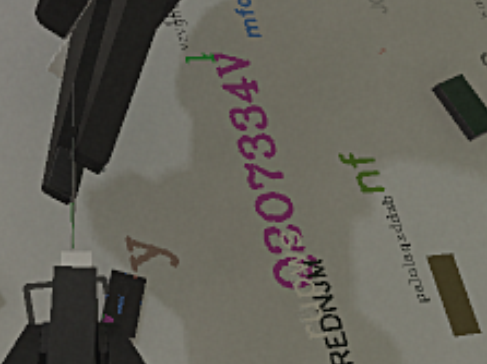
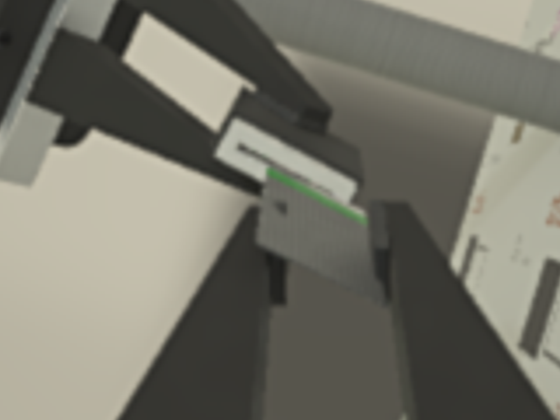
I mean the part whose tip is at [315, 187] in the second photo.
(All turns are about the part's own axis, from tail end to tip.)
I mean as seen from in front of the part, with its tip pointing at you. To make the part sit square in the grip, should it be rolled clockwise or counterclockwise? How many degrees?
30° clockwise
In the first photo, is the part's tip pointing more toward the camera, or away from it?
Toward
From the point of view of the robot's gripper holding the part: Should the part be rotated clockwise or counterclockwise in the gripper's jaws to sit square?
Counterclockwise
